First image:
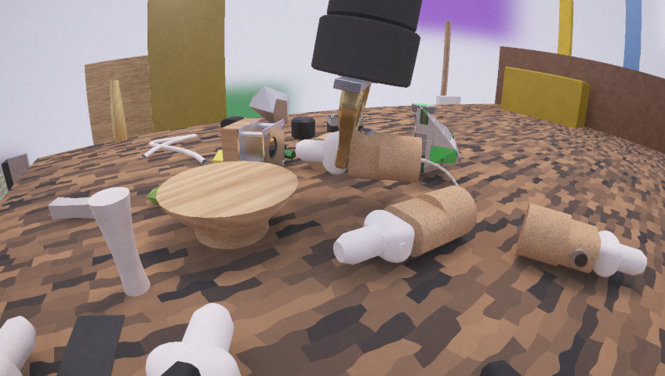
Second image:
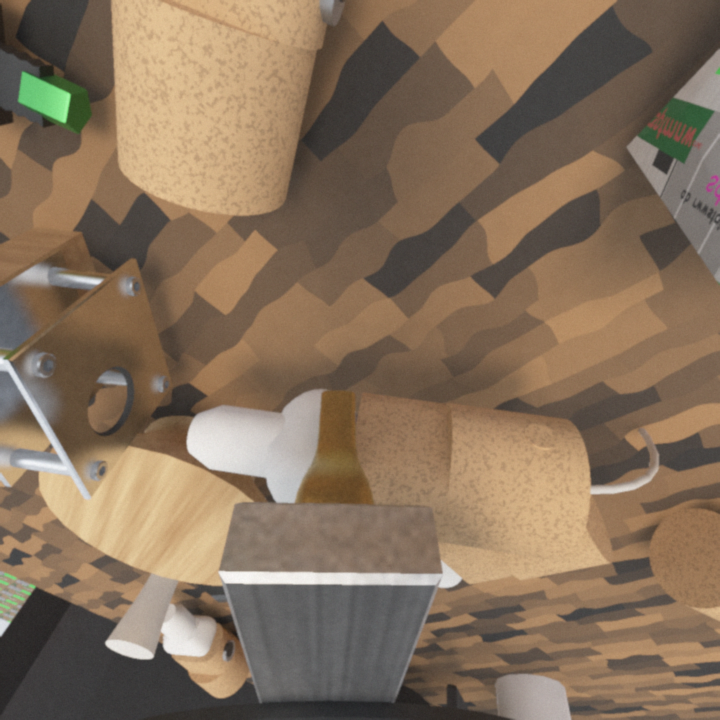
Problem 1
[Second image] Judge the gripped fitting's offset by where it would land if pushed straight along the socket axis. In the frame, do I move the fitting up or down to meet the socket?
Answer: up
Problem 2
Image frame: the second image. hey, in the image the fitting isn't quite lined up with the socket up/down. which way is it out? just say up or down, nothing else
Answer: down
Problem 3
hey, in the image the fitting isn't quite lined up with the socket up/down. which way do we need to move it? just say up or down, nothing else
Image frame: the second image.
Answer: up
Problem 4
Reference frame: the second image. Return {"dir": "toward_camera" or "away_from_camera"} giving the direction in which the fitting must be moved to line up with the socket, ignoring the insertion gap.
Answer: {"dir": "toward_camera"}
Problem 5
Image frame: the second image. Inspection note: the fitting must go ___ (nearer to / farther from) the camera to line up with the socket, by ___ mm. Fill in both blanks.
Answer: Nearer to, 4 mm
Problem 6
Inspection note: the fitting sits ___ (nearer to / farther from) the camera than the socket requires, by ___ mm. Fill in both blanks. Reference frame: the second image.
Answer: Farther from, 4 mm
